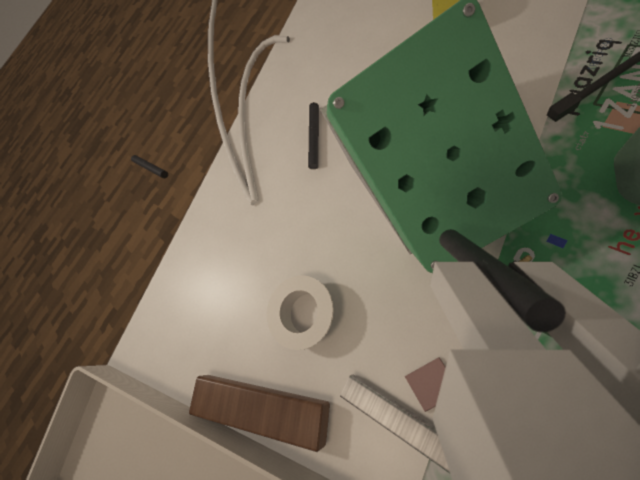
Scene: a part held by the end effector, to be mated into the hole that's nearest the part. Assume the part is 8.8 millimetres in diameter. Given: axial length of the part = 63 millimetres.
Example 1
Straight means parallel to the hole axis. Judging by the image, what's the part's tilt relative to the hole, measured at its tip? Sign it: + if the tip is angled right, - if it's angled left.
2.6°
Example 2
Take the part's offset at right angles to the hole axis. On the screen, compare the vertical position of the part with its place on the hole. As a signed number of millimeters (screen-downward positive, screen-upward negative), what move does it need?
+1.0 mm
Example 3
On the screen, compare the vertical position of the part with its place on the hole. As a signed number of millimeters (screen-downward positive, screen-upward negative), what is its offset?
-1.0 mm
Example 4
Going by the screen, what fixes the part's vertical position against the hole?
Bring it lower
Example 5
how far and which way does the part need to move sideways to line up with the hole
1.1 mm right
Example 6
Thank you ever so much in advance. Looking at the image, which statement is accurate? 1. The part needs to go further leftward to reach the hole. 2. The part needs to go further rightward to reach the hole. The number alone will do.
2
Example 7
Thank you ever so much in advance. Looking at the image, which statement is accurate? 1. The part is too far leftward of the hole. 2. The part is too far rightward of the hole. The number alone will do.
1
